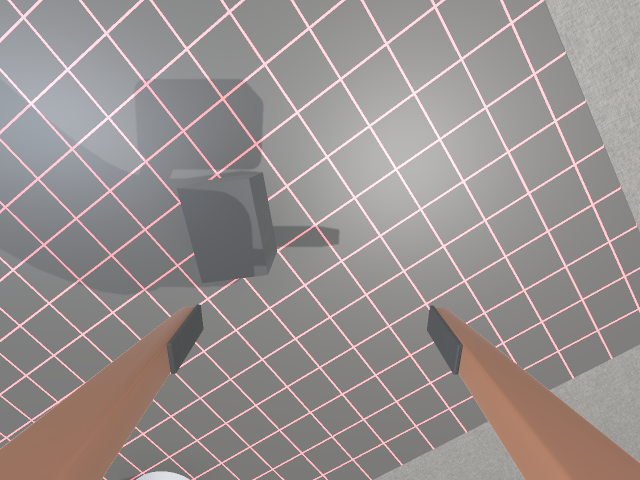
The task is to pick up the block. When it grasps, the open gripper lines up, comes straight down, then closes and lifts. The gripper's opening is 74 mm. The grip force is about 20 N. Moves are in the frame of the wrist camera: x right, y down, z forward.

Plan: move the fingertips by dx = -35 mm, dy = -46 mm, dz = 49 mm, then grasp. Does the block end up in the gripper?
Yes

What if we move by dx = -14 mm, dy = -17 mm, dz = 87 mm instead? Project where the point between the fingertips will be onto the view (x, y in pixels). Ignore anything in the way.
(294, 253)

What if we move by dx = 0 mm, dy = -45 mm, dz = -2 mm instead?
(315, 180)

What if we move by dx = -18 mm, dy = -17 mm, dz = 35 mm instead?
(275, 258)
